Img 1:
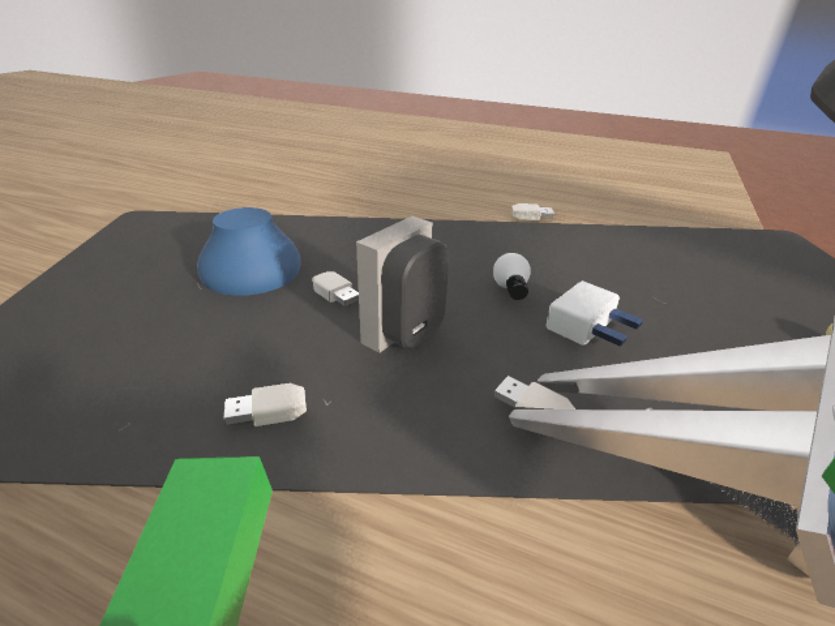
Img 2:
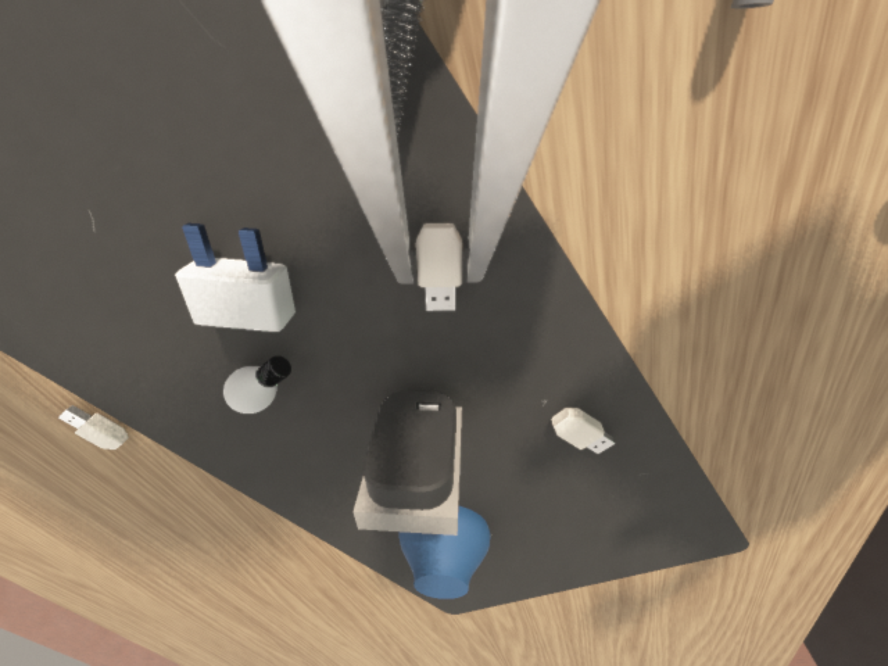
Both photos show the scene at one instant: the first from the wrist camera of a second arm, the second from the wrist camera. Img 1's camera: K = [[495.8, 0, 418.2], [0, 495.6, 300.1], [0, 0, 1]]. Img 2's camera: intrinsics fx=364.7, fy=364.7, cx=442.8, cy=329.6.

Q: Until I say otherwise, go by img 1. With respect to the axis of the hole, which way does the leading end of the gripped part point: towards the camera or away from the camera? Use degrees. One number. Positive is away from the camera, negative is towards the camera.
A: -1.0
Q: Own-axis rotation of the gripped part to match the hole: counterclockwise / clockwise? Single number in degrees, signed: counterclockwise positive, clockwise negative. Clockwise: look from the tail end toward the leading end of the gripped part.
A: -5.1
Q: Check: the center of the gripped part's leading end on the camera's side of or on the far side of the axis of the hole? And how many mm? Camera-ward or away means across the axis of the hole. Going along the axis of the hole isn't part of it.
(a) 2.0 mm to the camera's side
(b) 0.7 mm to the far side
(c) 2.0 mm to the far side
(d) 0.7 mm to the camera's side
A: a
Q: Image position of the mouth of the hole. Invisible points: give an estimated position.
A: (420, 328)
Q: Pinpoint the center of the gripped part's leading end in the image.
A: (500, 385)
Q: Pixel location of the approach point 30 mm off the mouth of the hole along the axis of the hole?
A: (467, 350)
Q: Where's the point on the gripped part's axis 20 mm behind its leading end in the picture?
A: (539, 405)
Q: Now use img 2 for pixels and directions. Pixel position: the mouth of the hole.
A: (428, 406)
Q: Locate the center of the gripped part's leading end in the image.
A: (440, 308)
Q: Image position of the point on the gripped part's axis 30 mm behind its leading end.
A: (438, 238)
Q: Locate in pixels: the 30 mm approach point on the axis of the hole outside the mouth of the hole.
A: (425, 358)
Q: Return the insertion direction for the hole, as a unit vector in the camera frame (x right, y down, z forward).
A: [0.02, 0.83, 0.56]
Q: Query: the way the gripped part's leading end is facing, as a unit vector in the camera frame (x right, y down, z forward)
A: [0.02, 0.84, 0.54]
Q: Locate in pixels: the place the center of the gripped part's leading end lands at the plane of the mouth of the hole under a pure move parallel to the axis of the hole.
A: (442, 400)
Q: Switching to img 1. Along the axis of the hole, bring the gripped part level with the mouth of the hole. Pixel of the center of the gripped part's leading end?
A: (411, 341)
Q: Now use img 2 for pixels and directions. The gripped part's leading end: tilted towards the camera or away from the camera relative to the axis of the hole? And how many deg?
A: Towards, 1.3°
